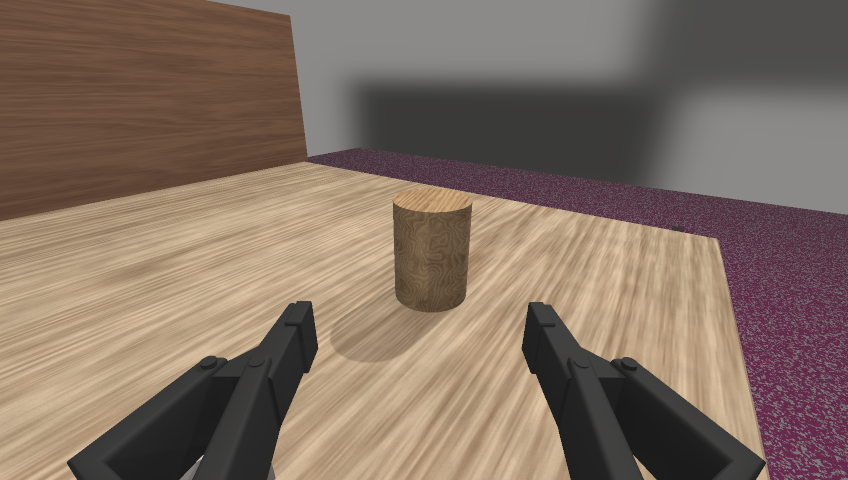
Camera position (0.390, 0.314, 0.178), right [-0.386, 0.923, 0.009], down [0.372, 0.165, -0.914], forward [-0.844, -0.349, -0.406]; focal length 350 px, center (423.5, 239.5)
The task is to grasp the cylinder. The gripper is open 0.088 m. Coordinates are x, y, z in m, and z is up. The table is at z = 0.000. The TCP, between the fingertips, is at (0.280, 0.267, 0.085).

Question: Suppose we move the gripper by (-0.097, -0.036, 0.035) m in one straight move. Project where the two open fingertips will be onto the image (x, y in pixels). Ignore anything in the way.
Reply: (361, 180) and (496, 181)

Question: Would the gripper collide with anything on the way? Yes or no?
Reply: No

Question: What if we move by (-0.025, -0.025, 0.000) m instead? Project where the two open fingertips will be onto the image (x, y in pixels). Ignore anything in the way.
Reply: (307, 284) and (481, 285)

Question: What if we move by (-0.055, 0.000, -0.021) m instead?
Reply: (381, 300) and (533, 301)

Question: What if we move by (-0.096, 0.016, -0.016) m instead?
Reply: (433, 266) and (567, 267)

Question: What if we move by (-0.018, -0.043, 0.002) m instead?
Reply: (270, 280) and (444, 281)

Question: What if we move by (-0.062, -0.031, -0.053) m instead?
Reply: (347, 325) and (480, 325)

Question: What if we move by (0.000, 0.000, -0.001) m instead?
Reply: (315, 327) and (524, 327)

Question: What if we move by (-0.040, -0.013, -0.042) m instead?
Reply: (349, 338) and (501, 339)

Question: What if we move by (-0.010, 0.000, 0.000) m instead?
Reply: (330, 312) and (527, 313)
